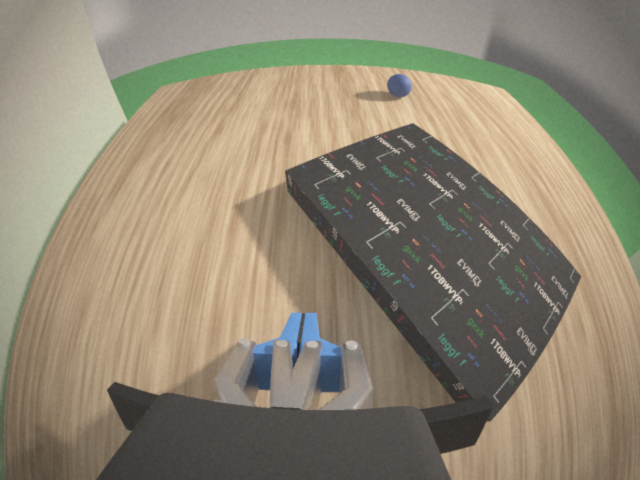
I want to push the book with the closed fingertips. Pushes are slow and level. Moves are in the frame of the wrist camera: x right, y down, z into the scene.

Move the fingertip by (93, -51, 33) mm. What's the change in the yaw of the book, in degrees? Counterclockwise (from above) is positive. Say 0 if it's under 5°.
0
